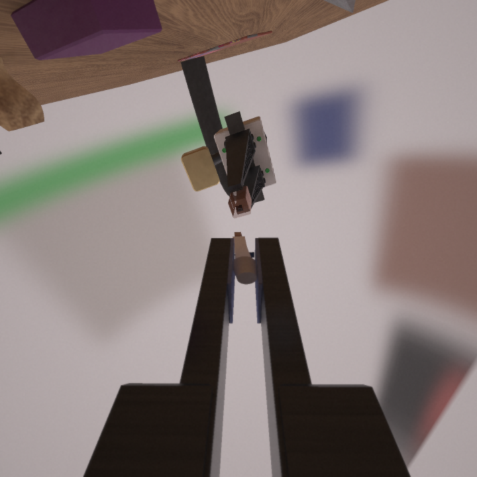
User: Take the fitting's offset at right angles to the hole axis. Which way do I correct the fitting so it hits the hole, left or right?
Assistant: left

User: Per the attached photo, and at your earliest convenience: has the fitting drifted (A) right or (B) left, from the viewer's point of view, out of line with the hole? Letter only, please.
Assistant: A

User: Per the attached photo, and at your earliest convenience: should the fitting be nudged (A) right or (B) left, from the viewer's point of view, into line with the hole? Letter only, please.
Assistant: B

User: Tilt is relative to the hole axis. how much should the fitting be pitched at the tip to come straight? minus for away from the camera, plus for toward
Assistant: +14°

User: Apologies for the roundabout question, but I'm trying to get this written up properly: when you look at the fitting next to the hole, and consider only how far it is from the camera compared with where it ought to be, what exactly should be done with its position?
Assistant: Move it closer to the camera

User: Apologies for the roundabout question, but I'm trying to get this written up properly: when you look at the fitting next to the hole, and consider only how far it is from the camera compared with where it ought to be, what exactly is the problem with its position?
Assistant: It's too far from the camera

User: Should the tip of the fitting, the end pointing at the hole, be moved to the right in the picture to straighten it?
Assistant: Yes
